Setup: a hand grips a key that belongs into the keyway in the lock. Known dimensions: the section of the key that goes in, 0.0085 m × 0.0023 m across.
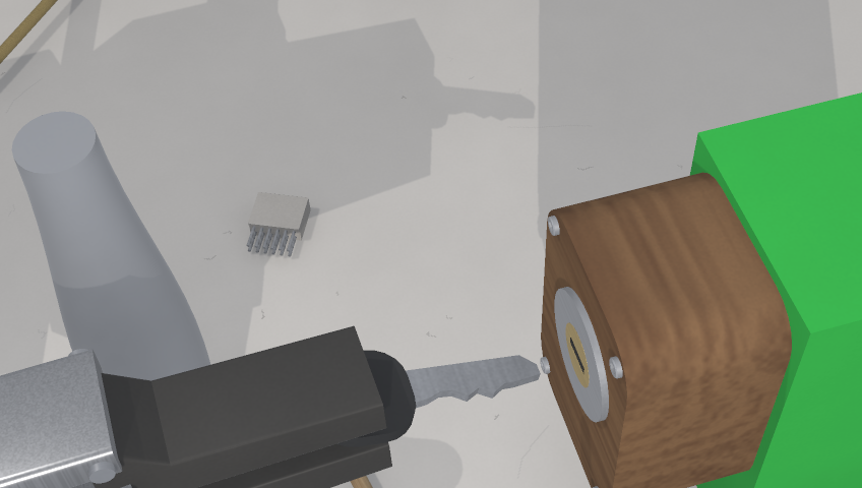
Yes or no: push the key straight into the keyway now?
No. Tilt the key's back end 6° toward the bottom of the picture and 11° away from the viewer, pivoting on its tip. Shift the key 1.3 mm toward the top of the picture and 0.7 mm away from the viewer. Then slide it straight in.

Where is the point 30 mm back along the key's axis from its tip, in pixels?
(403, 391)

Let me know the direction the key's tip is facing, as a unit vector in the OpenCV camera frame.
[0.95, -0.10, 0.31]

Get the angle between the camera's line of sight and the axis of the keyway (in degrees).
77°

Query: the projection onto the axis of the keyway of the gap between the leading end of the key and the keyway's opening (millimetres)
9.6 mm

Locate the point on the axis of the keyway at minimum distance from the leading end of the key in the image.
(535, 366)

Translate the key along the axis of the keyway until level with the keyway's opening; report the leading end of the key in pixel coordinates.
(579, 360)

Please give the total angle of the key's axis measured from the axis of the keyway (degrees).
13°
